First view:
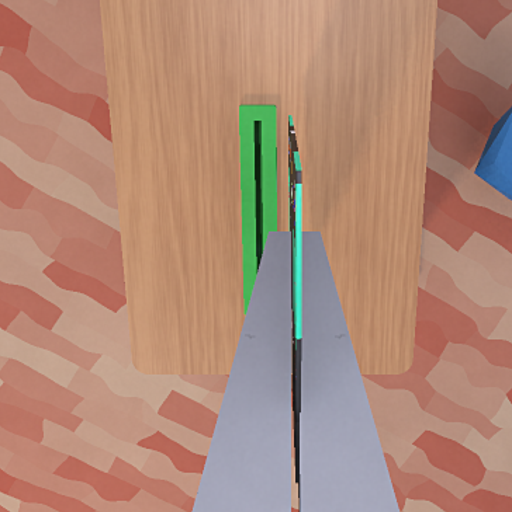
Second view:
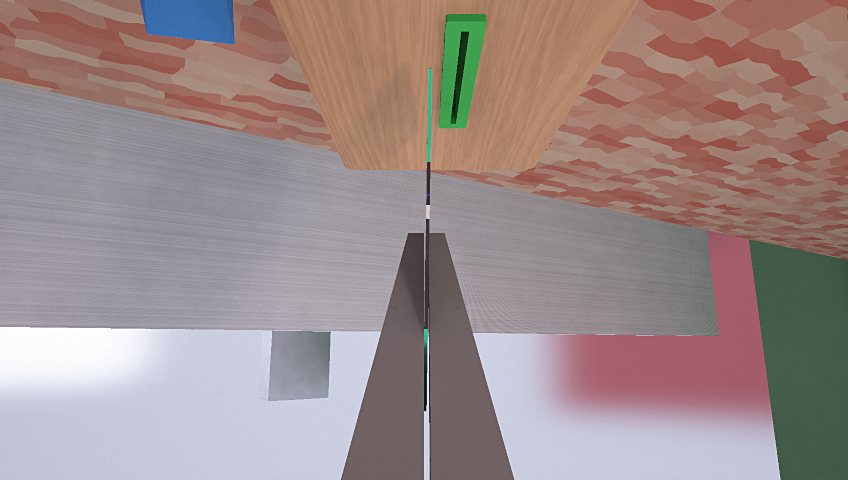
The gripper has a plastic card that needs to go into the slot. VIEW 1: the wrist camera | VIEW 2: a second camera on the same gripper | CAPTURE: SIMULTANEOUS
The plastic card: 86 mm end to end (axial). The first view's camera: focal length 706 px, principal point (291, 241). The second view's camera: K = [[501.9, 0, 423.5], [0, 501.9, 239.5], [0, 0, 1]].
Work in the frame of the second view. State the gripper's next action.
Swing the plastic card's rear end 4.7° towards the camera, pivoting on its tip. Shift the plastic card 9 mm right and 2 mm towards the camera. Then push it straight in.
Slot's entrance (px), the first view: (259, 216)
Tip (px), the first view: (290, 213)
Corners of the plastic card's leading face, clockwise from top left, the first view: (288, 120), (291, 120), (292, 300), (288, 300)
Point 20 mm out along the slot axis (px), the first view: (255, 240)
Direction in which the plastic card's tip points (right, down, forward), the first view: [-0.02, -0.27, 0.96]
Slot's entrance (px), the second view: (458, 85)
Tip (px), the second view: (429, 107)
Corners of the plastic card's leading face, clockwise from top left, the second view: (428, 70), (431, 70), (429, 134), (427, 134)
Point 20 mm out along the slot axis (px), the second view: (459, 146)
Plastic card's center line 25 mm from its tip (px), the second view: (427, 186)
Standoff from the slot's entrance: 6 mm
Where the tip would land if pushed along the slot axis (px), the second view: (429, 90)
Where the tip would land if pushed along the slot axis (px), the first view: (290, 206)

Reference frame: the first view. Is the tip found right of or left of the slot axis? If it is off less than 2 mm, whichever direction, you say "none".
Right

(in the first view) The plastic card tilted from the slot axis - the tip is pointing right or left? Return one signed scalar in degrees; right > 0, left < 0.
-0.6

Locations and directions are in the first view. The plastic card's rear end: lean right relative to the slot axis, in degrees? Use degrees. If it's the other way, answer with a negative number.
0.6
